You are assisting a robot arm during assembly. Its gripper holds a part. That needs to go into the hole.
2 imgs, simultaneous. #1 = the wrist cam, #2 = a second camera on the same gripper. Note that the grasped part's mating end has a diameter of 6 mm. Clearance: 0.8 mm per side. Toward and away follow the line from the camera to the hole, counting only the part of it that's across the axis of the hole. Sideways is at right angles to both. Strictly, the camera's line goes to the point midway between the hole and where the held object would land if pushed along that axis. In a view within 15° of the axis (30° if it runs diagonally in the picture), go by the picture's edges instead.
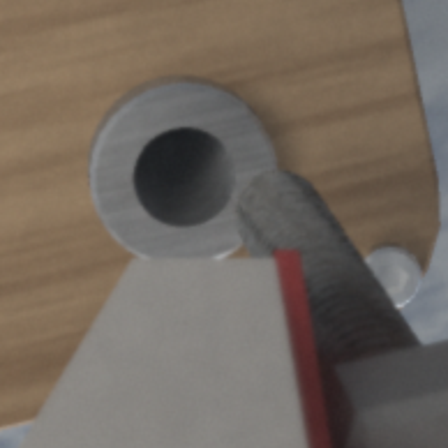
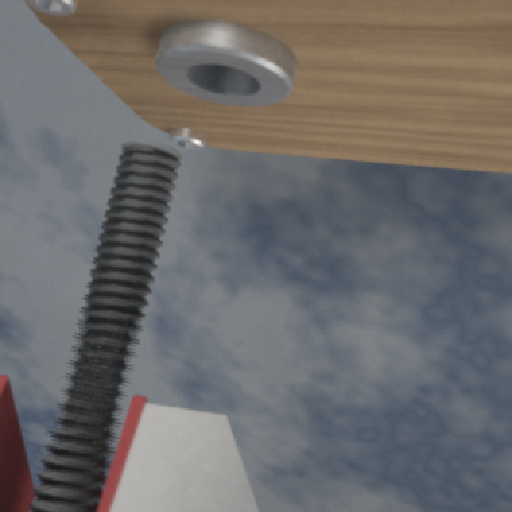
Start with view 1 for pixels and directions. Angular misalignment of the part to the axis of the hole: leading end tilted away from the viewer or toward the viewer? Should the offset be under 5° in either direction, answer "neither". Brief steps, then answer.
If it were straight, the part would be seen about 21° from end-on
It's seen about 21° from end-on
Its back end leans 21 - 21 = 0°
Answer: neither
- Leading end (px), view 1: [276, 210]
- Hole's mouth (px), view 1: [184, 177]
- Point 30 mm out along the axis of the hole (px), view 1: [254, 357]
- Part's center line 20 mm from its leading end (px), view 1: [348, 336]
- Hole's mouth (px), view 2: [223, 80]
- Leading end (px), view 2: [152, 149]
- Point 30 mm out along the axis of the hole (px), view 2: [153, 411]
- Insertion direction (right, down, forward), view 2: [0.18, -0.89, 0.41]
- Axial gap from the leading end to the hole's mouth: 8.0 mm
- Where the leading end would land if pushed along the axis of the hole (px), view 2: [171, 73]
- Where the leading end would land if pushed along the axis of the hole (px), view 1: [256, 174]
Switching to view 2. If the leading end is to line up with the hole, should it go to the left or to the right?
Right
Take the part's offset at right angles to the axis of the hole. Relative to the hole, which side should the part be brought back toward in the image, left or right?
Right
